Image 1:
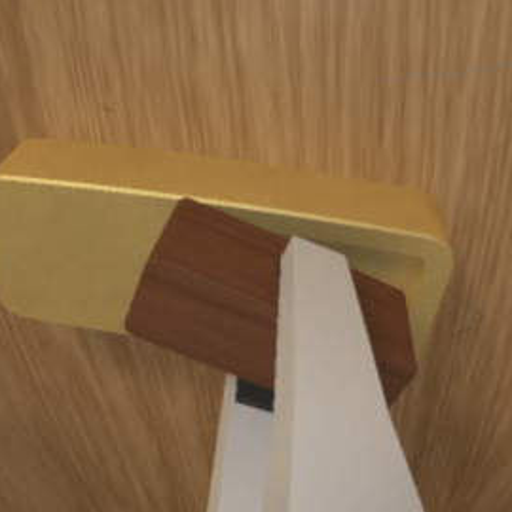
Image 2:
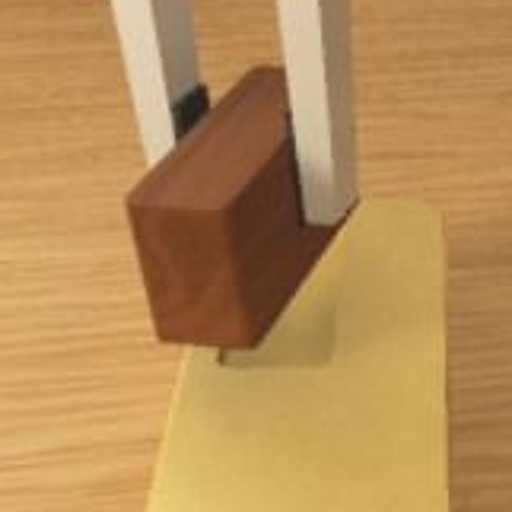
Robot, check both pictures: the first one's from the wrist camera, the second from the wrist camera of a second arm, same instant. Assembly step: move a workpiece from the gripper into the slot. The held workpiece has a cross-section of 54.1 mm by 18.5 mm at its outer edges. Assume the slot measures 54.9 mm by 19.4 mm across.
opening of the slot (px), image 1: [301, 272]
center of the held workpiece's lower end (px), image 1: [281, 276]
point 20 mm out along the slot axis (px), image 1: [295, 330]
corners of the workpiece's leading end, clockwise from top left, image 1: [181, 193], [408, 292], [368, 350], [154, 262]
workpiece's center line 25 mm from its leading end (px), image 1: [271, 347]
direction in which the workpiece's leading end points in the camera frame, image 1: [0.07, -0.59, 0.81]
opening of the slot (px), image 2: [286, 284]
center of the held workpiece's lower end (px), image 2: [265, 265]
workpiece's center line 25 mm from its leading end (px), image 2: [242, 135]
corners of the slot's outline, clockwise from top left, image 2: [247, 213], [346, 213], [331, 367], [214, 368]
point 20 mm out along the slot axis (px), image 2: [279, 184]
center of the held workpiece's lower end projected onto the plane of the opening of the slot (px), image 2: [268, 297]
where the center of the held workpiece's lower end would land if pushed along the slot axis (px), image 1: [283, 259]
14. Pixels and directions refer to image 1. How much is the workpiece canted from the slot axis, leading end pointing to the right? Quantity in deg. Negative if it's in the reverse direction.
0
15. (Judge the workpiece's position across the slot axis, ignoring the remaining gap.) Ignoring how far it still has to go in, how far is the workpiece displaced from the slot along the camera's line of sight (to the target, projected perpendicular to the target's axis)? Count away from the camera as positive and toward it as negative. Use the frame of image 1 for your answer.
-3.0 mm
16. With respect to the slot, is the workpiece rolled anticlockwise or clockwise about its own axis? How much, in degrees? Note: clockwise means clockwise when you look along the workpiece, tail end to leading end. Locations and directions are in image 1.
clockwise, 17°
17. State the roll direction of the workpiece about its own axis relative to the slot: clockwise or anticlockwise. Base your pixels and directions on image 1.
clockwise
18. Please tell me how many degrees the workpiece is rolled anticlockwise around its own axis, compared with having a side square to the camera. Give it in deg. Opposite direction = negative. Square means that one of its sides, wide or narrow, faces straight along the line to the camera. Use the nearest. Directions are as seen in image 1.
-17
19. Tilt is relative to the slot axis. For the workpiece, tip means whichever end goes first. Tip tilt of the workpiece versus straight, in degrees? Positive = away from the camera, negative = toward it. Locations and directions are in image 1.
+5°
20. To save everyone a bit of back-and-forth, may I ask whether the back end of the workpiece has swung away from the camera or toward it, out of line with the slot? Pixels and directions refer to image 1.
Toward
